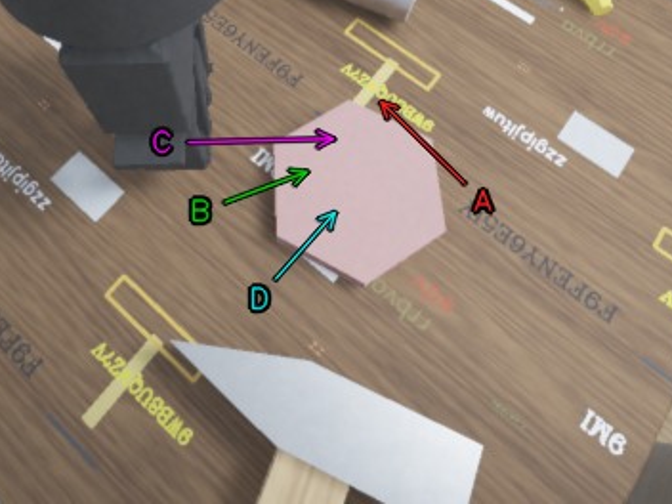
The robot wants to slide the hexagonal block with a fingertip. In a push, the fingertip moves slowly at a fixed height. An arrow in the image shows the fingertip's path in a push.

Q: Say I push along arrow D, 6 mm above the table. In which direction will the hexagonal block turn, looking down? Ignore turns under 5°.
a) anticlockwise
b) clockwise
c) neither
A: c
